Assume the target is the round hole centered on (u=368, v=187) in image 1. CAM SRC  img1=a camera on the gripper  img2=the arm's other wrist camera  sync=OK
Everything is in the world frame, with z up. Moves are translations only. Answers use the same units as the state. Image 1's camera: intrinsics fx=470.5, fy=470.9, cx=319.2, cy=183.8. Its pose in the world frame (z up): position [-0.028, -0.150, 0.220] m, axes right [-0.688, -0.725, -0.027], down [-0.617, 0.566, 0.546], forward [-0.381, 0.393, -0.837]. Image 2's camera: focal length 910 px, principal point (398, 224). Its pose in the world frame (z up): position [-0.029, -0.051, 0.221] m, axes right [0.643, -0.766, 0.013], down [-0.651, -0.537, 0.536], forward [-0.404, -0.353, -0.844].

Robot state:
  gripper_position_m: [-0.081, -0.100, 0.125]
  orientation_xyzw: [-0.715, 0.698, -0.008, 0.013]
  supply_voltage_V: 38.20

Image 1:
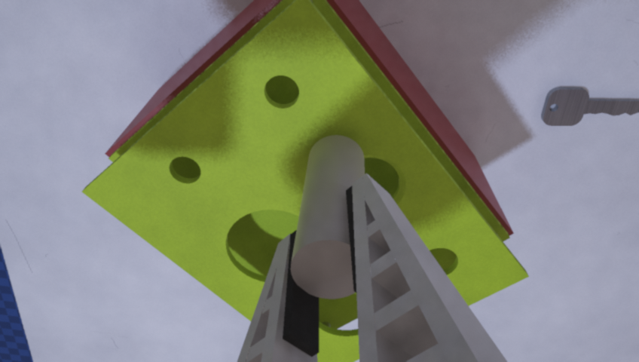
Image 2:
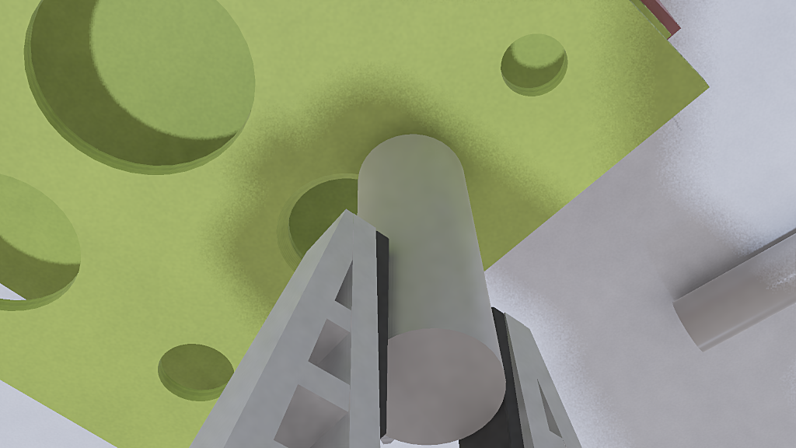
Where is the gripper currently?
[-0.081, -0.100, 0.125]
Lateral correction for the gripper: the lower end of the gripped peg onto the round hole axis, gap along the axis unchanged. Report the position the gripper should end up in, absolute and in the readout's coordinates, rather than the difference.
[-0.097, -0.100, 0.125]
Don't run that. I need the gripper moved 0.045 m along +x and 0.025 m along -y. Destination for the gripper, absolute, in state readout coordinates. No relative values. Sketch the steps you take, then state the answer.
Now at [-0.081, -0.100, 0.125]
Move by [0.045, -0.025, 0.000]
x: -0.081 + 0.045 = -0.036
y: -0.100 - 0.025 = -0.125
z: 0.125 + 0.000 = 0.125
Answer: [-0.036, -0.125, 0.125]
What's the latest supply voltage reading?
38.20 V
